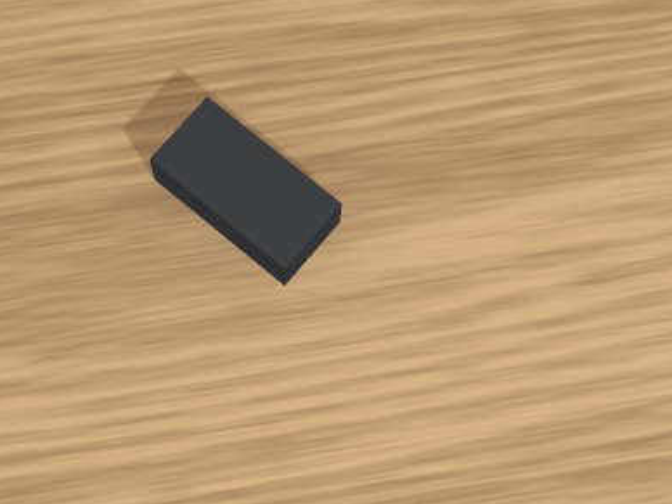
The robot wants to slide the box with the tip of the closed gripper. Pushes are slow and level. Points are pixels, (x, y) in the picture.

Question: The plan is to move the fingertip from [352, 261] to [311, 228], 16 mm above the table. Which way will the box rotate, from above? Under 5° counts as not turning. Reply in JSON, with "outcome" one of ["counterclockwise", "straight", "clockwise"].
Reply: {"outcome": "straight"}
